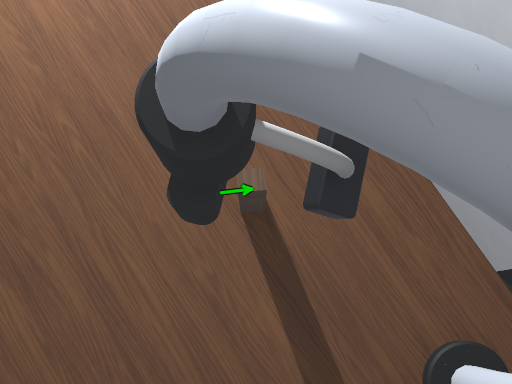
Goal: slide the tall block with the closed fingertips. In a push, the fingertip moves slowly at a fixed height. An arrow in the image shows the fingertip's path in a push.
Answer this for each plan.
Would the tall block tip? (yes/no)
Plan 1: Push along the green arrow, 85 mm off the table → yes
